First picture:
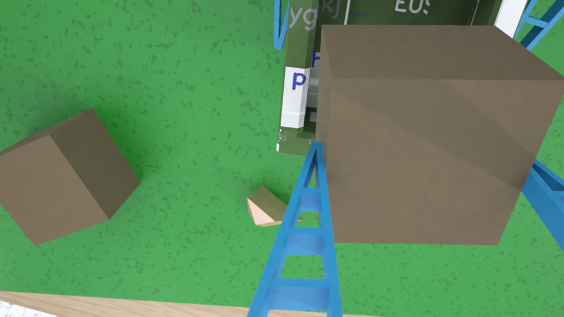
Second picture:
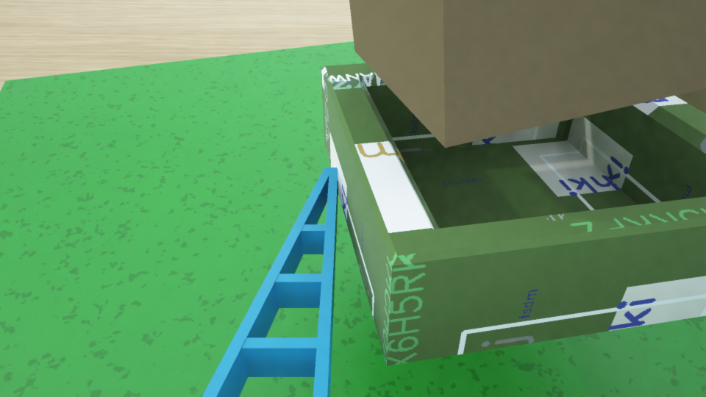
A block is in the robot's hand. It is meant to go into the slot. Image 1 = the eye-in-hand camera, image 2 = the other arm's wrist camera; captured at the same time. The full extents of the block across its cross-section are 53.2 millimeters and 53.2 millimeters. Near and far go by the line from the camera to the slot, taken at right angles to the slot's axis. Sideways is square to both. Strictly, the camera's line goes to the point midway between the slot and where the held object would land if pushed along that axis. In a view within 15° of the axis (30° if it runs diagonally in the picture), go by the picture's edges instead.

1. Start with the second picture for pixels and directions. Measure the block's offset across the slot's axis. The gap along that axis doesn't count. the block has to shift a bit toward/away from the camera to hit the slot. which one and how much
toward, 4 mm
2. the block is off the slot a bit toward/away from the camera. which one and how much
away, 4 mm
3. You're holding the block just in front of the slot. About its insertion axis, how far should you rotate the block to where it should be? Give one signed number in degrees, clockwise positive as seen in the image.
+4°
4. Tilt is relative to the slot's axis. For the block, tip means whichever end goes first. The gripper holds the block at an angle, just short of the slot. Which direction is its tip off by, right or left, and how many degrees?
Right, 6 degrees
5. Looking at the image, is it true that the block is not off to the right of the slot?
Yes
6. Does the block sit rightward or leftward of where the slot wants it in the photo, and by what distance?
Leftward, 5 mm
